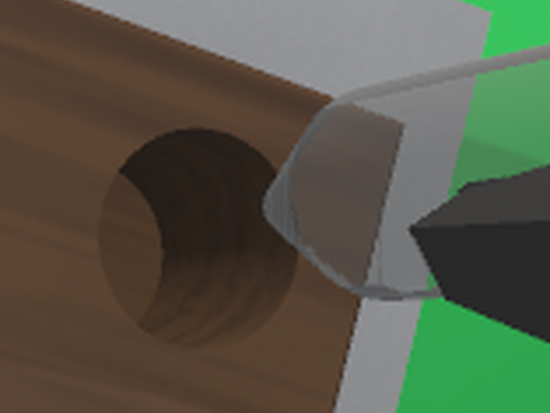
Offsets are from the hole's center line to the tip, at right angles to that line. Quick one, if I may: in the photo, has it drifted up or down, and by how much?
Up, 1.5 mm
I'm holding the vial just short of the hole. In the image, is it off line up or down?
up
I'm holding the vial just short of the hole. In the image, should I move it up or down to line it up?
down
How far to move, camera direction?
4.1 mm toward the camera.
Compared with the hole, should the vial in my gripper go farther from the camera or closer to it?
It should go closer to the camera.
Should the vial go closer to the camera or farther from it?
Closer
